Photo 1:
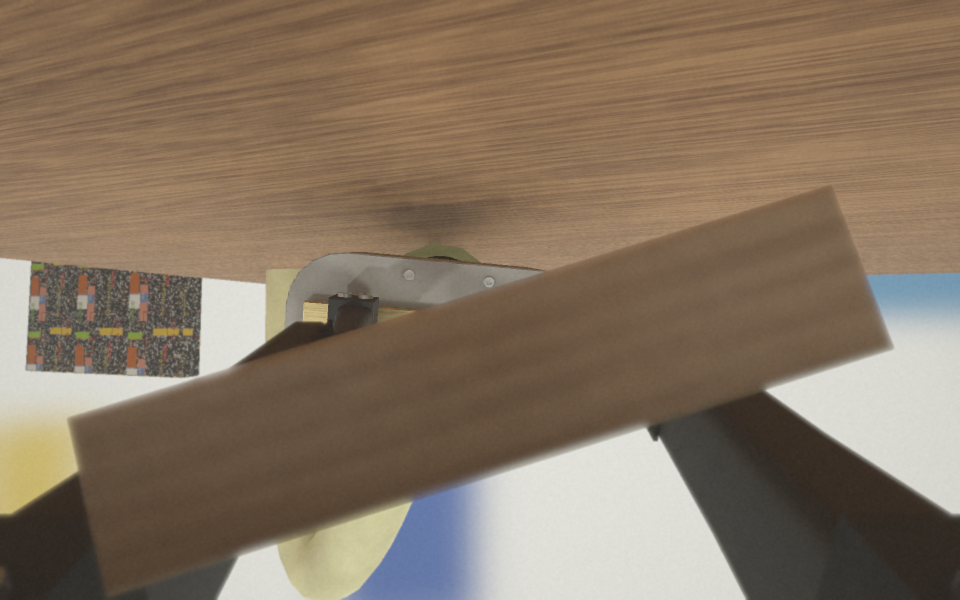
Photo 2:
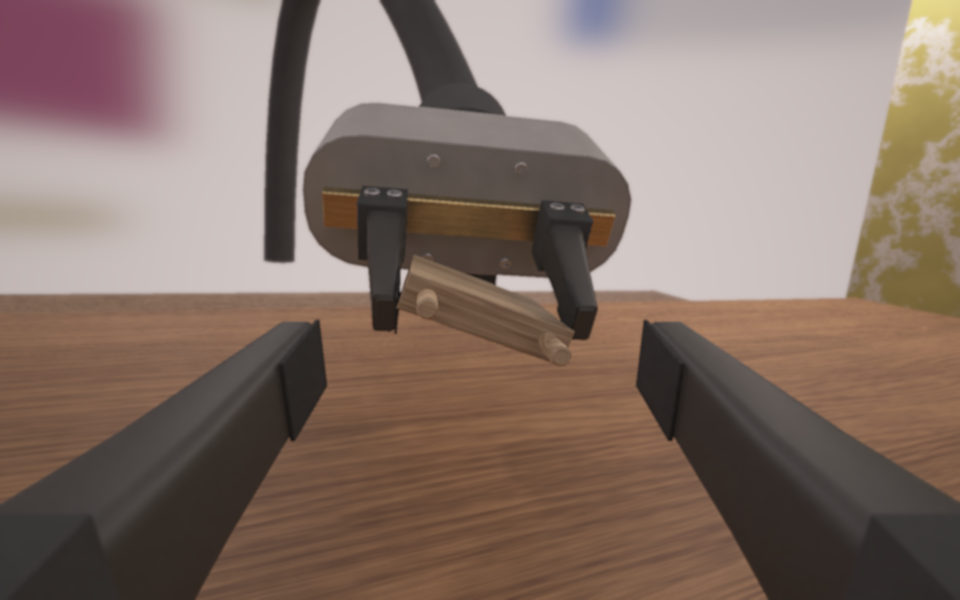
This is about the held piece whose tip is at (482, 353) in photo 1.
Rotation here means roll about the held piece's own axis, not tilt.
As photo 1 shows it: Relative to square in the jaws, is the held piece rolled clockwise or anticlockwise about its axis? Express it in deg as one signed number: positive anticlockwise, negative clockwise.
17.0
